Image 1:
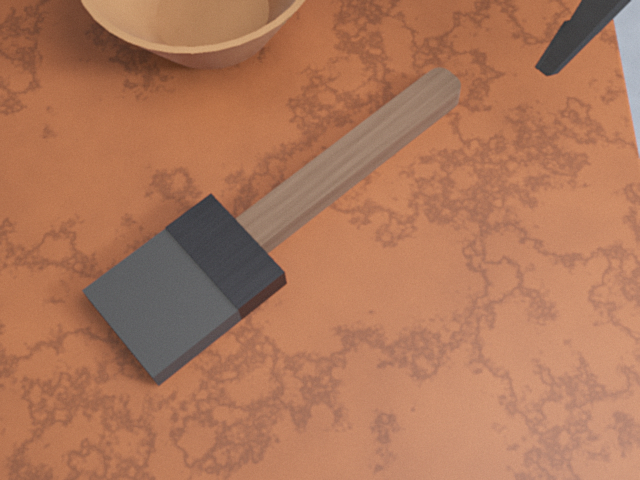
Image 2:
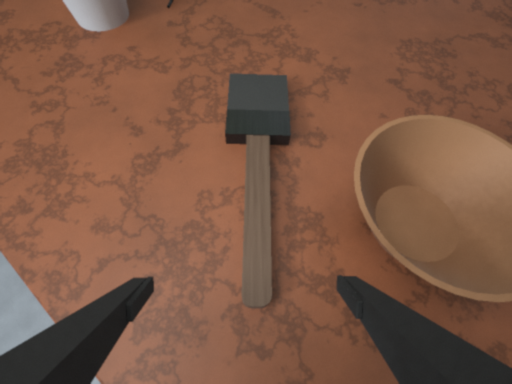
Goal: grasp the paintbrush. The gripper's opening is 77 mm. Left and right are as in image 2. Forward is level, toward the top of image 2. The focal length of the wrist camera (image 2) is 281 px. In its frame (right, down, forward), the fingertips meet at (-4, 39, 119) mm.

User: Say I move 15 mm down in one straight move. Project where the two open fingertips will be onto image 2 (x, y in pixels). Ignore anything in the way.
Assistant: (163, 289) and (327, 288)

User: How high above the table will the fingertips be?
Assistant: 49 mm

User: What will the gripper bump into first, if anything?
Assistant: Nothing

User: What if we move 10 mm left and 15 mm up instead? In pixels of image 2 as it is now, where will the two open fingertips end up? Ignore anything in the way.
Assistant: (116, 276) and (322, 274)

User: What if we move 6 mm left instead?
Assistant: (140, 283) and (323, 282)

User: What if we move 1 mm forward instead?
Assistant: (154, 280) and (335, 278)

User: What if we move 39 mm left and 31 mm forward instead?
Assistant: (81, 214) and (246, 214)

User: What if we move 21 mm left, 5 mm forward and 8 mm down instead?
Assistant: (114, 275) and (284, 274)

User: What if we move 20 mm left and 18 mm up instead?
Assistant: (82, 273) and (296, 272)

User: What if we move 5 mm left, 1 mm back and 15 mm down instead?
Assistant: (151, 291) and (316, 290)

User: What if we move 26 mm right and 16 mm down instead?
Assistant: (219, 290) and (380, 288)
